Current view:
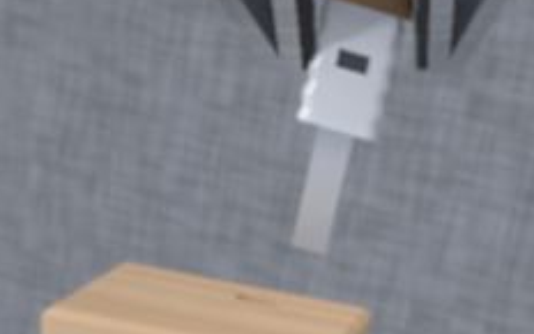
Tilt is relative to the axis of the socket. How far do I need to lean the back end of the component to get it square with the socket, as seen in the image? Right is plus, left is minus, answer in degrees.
-8°
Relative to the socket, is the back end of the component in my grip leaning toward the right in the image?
Yes
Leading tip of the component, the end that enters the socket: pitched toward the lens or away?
Toward the lens
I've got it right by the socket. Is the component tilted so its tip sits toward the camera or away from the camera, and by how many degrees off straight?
Tip toward the camera, 3°
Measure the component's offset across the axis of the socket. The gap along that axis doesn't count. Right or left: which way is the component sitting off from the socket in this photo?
right
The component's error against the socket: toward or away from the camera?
Away
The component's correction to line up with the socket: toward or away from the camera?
Toward
